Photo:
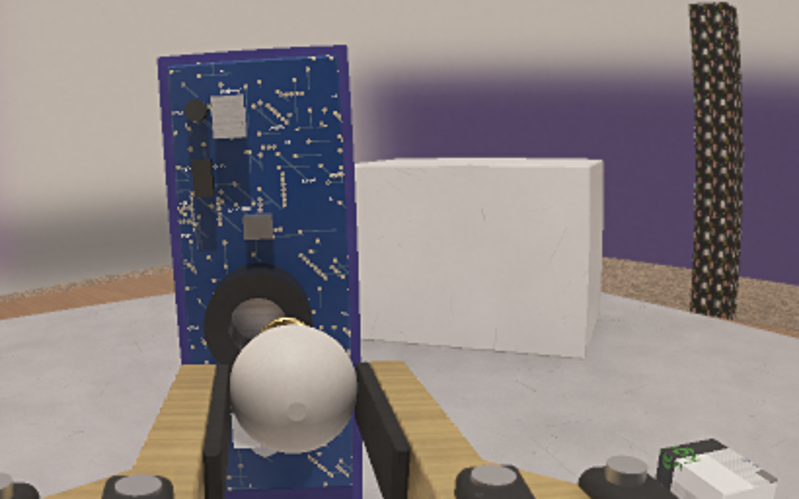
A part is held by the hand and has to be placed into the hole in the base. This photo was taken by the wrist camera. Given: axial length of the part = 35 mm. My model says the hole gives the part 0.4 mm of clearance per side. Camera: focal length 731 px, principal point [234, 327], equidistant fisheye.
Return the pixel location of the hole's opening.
[258, 327]
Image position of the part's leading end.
[286, 346]
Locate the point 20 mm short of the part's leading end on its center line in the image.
[291, 379]
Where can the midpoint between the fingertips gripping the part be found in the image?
[292, 391]
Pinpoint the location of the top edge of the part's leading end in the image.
[287, 317]
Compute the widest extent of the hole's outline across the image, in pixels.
59
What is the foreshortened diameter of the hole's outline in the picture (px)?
57
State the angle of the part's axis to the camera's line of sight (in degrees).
16
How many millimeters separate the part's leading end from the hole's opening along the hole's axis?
Can't tell exactly when looking along the axis: roughly 7 to 23 mm. A look from the side would help.
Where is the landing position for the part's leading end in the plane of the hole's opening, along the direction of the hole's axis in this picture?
[285, 324]
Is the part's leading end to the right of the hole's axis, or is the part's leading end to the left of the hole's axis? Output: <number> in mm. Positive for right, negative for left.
5.8
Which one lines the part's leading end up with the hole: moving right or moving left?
left
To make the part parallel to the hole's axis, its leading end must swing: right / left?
right
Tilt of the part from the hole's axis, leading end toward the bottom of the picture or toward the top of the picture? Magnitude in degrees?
0°
